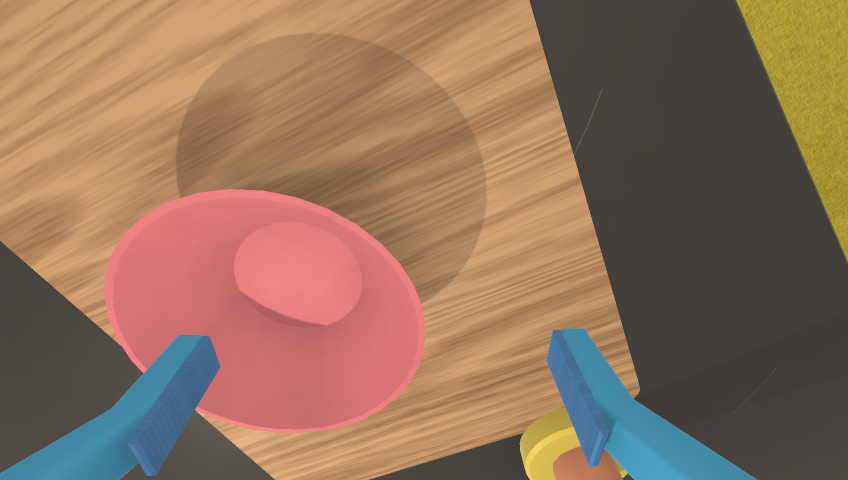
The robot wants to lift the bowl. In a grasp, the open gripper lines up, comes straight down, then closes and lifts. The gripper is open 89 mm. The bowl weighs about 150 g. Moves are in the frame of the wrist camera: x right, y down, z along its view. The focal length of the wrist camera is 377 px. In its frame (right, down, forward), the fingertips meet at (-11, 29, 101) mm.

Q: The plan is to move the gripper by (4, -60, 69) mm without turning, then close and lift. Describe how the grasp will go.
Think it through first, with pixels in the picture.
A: Open fingertips: (309, 171) and (506, 169)
Their height above the table: 34 mm
Way in: a finger hits the bowl at (297, 197).
Answer: A finger hits the bowl on the way in.
